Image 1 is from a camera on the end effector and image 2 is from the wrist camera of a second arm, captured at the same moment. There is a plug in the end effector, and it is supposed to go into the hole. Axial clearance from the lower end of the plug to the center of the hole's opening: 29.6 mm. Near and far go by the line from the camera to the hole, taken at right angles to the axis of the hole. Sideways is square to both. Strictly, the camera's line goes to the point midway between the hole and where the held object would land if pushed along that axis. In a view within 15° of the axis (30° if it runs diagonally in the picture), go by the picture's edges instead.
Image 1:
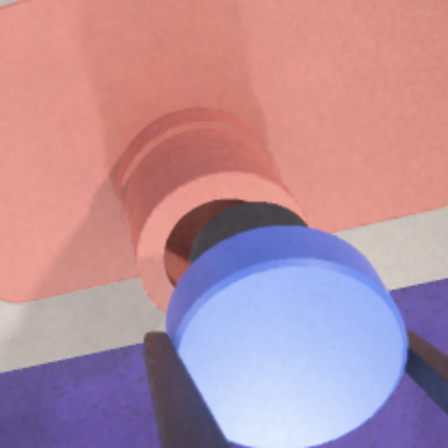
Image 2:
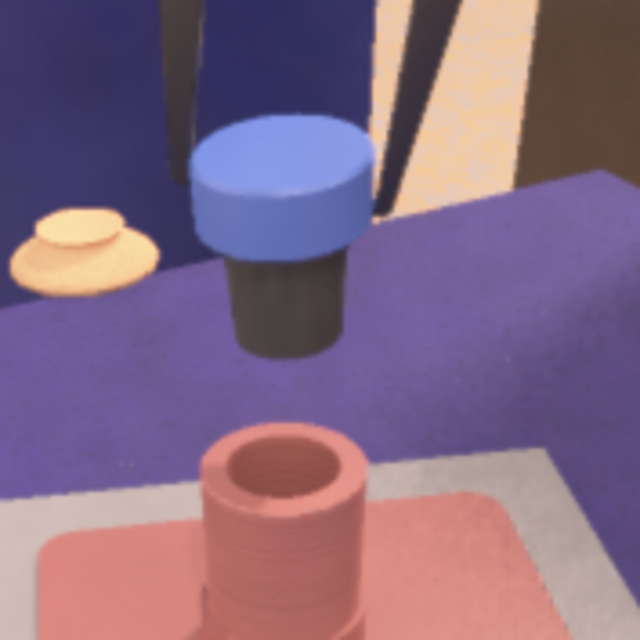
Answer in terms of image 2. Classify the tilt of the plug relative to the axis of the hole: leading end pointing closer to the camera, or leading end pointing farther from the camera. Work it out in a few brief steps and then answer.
If it were straight, the plug would be seen about 64° from end-on
It's seen about 60° from end-on
Its back end leans 64 - 60 = 4° closer to the camera, so its leading end points farther from the camera
So: Farther

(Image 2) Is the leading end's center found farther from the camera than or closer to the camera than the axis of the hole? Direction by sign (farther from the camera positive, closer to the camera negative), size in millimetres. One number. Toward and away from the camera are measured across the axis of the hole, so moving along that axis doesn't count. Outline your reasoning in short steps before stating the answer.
Image 2: leading end at (288, 331), hole at (283, 465)
Image 1: leading end at (251, 258), hole at (223, 254)
Let g be the gap along the axis, d the offset away from image 2's camera, and s the offset to the right in image 2
s ≈ 1.2 mm
In image 2 it looks 30.9 mm out along the axis: 0.84 g + 0.54 d = 30.9
In image 1 it looks 2.9 mm out along the axis: 0.4 g - 0.86 d + 0.31 s = 2.9
Solving: g = 29.8 mm, d = 10.9 mm
So: 10.9
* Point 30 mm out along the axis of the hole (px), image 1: (246, 306)
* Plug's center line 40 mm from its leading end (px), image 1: (285, 359)
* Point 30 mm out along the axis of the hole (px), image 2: (283, 352)
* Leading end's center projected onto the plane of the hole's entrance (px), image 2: (288, 441)
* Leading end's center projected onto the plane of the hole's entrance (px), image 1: (228, 211)
